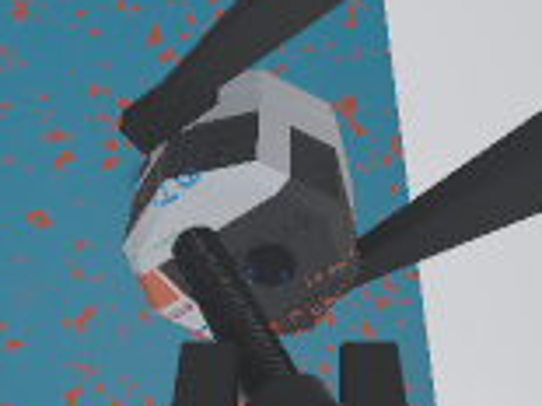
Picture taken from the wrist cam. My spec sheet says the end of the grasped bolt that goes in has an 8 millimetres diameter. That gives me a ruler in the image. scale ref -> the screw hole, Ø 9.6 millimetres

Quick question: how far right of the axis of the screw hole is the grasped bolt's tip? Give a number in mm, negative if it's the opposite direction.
-12.5
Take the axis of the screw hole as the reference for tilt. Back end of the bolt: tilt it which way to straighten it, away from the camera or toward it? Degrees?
Away from the camera, 4°
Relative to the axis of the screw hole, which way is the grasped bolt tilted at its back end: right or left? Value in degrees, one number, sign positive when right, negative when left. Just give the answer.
+22
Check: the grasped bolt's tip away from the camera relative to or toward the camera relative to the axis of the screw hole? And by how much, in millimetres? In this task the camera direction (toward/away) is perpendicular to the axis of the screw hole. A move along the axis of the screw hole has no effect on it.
toward, 12.6 mm
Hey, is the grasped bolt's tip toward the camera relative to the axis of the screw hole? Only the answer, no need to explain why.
yes
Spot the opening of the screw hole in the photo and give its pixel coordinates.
(269, 265)
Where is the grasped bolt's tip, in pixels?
(195, 245)
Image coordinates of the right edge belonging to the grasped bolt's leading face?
(218, 241)
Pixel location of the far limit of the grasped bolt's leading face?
(194, 265)
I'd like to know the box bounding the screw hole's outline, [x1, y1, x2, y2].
[242, 243, 297, 286]
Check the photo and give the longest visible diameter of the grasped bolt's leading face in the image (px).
49 px
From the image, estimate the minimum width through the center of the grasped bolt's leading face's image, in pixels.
38 px
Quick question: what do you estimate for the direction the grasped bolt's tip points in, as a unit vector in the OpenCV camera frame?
[-0.38, -0.43, 0.82]
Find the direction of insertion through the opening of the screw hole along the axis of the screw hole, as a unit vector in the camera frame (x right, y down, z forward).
[0.01, -0.50, 0.86]
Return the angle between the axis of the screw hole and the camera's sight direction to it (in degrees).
40°
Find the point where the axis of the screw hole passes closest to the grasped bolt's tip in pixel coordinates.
(268, 311)
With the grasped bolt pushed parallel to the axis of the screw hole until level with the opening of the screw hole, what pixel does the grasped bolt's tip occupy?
(200, 201)
